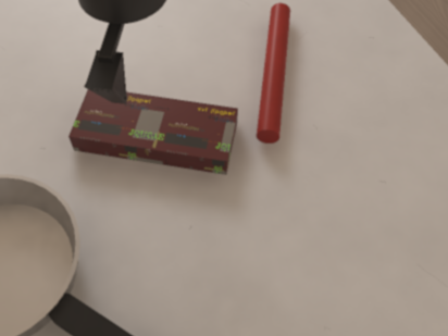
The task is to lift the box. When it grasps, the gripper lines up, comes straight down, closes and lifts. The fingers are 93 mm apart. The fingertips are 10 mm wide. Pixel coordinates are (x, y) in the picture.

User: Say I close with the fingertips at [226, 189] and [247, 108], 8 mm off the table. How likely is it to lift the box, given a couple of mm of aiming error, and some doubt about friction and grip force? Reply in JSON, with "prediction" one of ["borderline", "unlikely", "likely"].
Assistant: {"prediction": "unlikely"}
